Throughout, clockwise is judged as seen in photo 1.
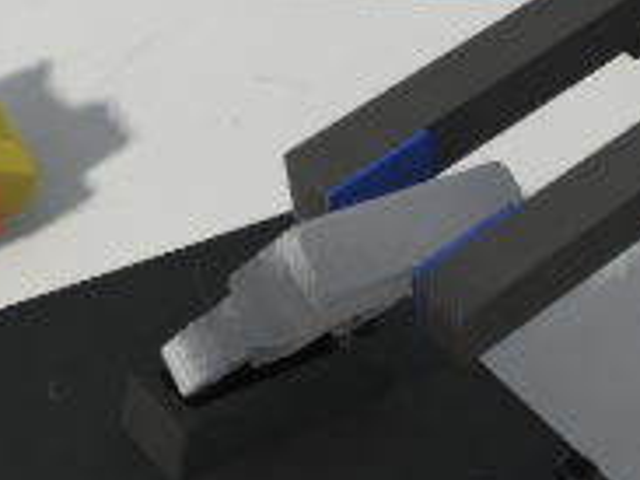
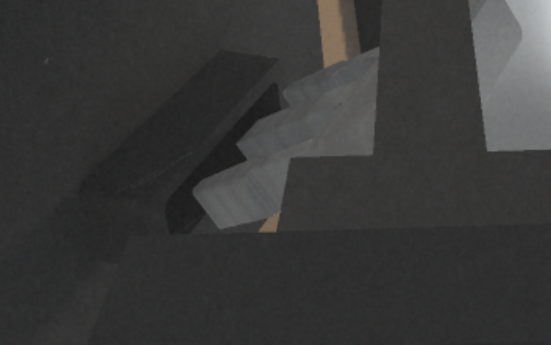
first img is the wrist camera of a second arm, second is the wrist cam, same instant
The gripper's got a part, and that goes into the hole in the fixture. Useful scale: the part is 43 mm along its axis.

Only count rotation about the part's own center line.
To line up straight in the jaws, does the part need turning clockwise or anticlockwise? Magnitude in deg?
clockwise, 2°
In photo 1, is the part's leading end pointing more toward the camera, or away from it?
away
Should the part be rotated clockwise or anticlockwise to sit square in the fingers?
clockwise
